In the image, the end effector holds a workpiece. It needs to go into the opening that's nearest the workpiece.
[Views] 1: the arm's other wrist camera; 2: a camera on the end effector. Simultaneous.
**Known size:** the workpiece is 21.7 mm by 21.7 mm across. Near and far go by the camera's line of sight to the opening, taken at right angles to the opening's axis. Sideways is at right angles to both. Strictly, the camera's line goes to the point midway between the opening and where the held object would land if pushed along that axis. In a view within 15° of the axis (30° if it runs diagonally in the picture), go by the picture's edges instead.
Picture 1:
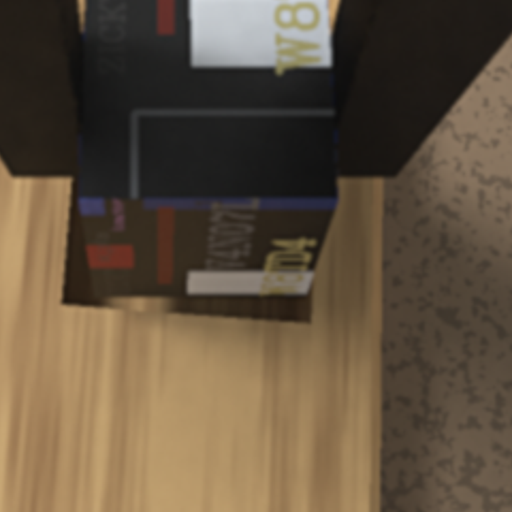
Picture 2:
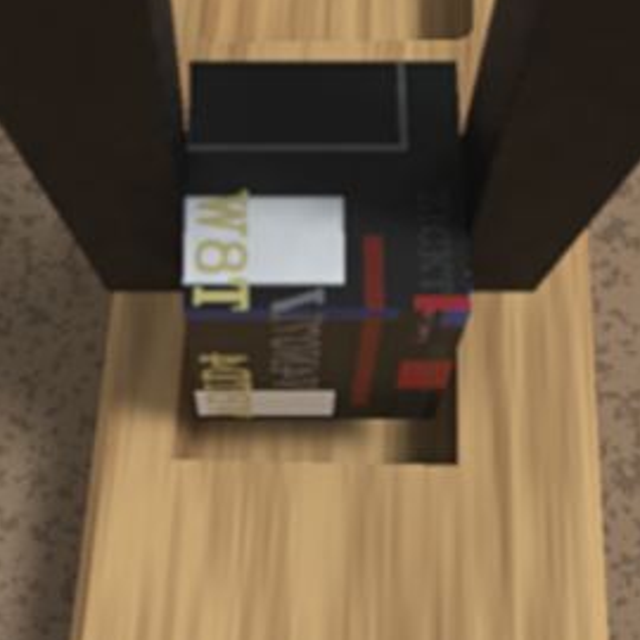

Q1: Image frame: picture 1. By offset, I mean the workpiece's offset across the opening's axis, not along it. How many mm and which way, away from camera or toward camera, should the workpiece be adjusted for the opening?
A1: 1.1 mm away from the camera.
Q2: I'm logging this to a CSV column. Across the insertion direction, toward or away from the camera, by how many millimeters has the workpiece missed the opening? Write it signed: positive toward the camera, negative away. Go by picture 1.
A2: 1.1
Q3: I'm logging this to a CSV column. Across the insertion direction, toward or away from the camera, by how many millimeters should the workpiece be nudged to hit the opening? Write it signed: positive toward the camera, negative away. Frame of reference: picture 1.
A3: -1.1
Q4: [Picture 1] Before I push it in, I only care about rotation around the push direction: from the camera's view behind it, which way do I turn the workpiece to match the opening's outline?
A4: Clockwise
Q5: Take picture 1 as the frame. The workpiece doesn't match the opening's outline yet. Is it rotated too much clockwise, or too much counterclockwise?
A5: It's rotated too much counterclockwise.
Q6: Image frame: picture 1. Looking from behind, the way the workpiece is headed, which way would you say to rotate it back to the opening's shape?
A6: Clockwise.
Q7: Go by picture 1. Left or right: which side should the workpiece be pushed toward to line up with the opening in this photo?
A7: left
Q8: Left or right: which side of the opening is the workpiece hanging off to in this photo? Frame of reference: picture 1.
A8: right
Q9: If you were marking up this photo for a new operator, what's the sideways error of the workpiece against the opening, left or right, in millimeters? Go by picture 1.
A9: Right, 0.8 mm
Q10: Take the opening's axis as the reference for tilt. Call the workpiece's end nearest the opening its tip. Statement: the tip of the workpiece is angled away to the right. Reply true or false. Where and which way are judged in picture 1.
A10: true
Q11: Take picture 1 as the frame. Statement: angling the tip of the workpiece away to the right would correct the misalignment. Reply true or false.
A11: false
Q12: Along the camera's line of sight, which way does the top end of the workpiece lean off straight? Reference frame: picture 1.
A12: Away from the camera
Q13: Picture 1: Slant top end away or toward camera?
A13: toward
